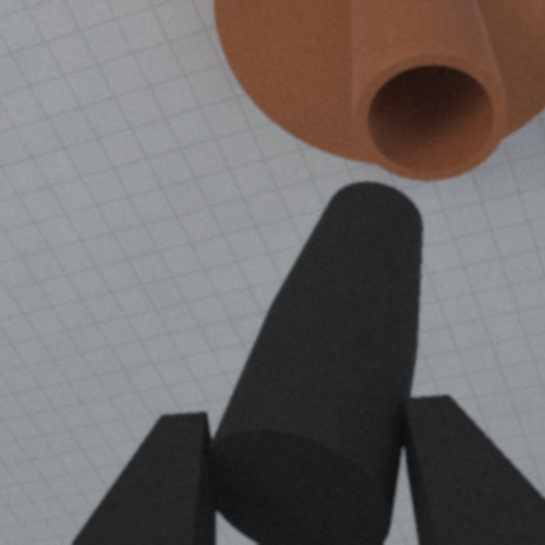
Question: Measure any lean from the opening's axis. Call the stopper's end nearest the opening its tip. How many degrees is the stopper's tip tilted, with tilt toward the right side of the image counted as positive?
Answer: 12°
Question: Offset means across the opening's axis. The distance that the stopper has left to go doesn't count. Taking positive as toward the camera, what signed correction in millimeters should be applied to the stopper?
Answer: +4.3 mm
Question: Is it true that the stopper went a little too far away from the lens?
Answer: Yes
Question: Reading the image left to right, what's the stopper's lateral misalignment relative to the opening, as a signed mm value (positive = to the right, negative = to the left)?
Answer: -8.4 mm
